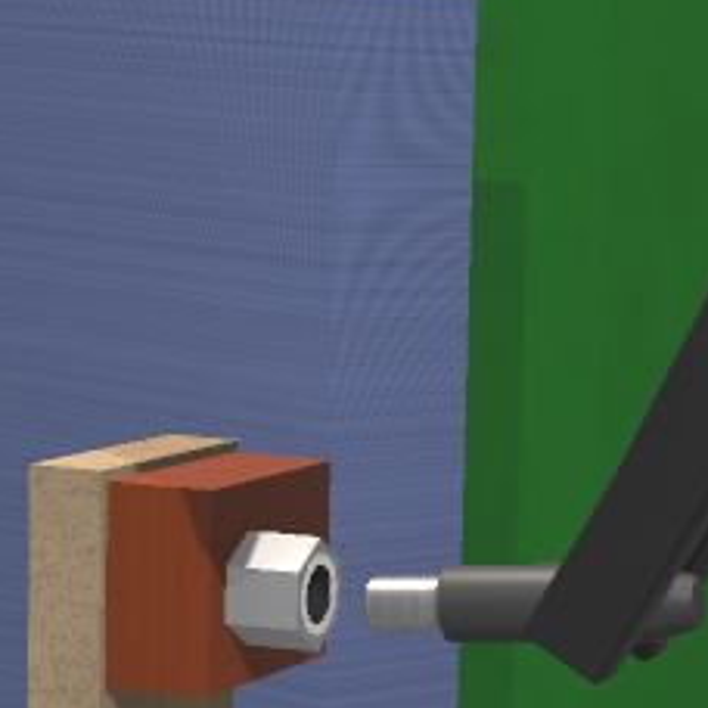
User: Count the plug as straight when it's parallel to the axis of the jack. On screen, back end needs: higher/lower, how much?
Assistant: Lower, 5.3°
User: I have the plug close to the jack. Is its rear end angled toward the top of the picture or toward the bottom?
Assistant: Top
